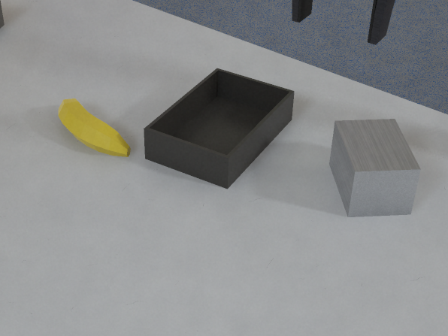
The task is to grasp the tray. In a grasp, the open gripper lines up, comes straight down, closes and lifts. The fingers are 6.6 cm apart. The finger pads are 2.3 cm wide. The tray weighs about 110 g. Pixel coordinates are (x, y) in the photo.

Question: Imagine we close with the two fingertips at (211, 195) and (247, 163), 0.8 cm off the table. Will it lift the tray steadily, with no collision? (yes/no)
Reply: no
